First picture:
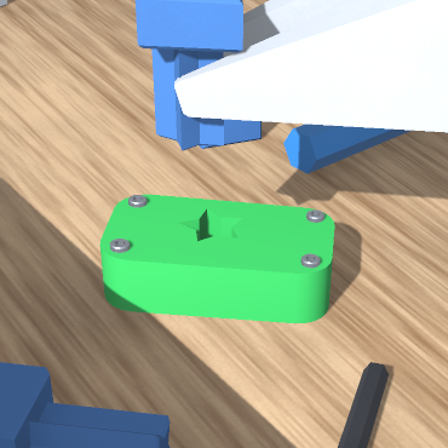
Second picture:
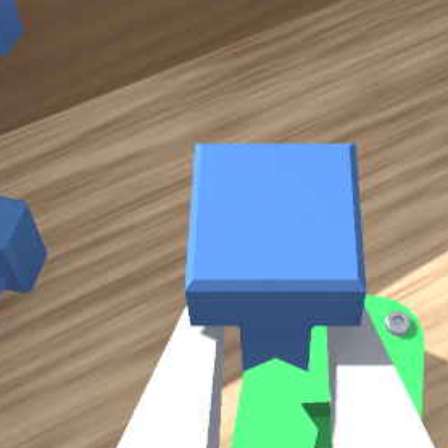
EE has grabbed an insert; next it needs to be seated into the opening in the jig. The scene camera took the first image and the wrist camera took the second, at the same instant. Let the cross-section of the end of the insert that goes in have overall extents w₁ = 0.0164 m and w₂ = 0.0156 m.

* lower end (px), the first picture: (193, 137)
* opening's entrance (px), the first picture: (212, 225)
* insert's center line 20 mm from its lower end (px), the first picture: (191, 56)
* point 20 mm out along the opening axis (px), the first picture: (211, 157)
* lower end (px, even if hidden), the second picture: (275, 330)
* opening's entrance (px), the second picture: (344, 425)
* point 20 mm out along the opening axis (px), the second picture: (351, 384)
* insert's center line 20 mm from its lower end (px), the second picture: (275, 271)
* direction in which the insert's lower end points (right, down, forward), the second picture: [0.00, 0.64, 0.77]
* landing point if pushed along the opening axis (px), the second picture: (275, 401)
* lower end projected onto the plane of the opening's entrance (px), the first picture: (196, 251)
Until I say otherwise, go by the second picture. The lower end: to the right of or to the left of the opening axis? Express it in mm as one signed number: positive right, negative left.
-13
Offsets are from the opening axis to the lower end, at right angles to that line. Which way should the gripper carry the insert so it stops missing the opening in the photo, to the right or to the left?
It should carry it to the right.
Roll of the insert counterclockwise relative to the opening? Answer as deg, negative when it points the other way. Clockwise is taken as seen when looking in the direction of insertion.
9
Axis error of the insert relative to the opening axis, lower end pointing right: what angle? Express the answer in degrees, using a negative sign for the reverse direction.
0
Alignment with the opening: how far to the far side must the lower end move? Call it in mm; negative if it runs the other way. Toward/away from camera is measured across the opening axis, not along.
-3
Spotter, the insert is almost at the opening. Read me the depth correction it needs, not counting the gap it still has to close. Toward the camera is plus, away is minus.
+3 mm
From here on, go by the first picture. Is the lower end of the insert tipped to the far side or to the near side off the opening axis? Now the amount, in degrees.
0°
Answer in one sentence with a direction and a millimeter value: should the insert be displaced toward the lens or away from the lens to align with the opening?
It should be displaced 13 mm away from the lens.
